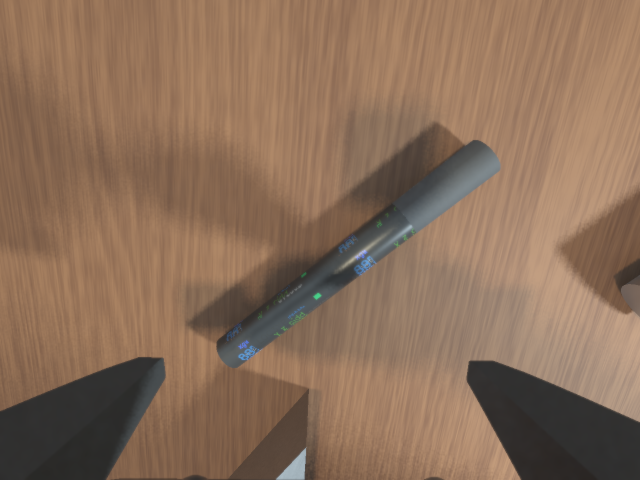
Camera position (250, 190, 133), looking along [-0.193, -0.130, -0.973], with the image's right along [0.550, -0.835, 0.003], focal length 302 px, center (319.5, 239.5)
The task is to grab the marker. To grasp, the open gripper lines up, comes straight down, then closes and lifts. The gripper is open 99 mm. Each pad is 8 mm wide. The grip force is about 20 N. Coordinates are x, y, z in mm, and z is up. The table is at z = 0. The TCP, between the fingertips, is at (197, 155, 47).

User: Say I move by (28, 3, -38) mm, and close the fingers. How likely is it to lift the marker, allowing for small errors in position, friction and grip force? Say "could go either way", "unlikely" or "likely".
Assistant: could go either way
